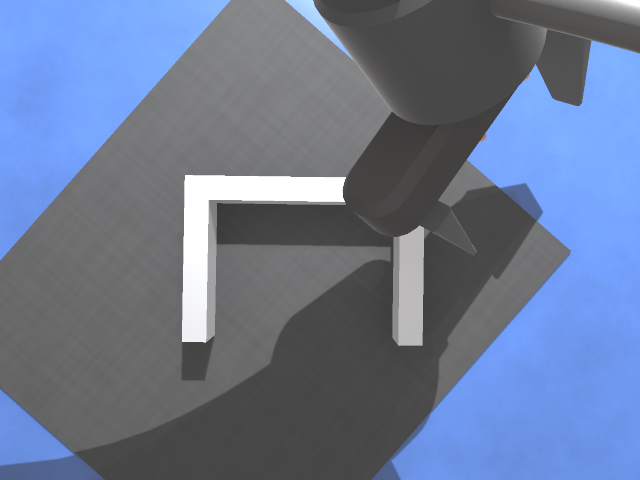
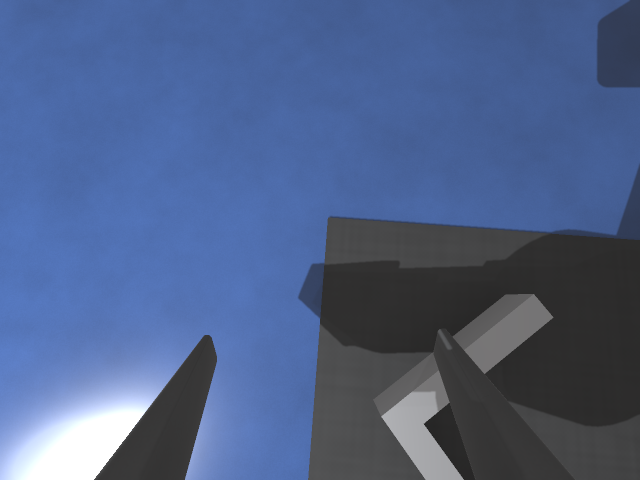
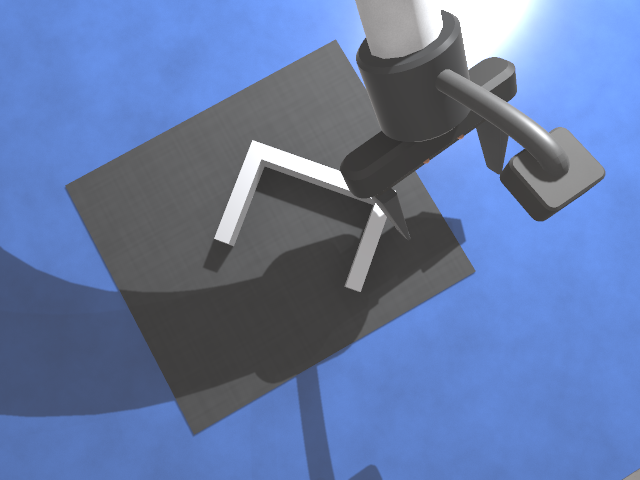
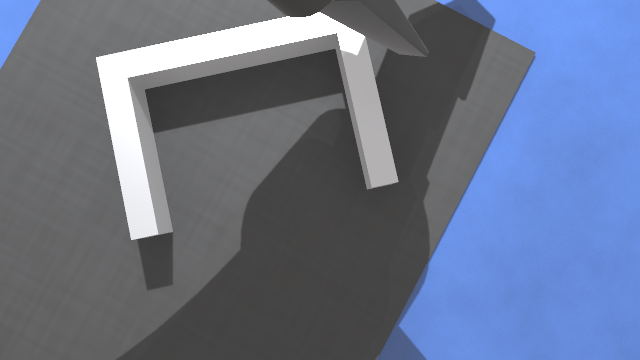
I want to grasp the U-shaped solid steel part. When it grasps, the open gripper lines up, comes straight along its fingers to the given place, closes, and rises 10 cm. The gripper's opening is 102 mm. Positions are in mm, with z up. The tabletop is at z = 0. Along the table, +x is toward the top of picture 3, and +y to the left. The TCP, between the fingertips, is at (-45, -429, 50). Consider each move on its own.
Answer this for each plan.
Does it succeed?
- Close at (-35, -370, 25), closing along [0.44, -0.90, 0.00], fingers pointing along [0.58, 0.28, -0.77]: No.
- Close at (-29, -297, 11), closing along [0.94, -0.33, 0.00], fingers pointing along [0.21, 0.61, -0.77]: Yes.
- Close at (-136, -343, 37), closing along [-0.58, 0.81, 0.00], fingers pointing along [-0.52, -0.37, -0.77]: No.
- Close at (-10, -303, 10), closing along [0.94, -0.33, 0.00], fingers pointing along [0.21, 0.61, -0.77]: Yes.
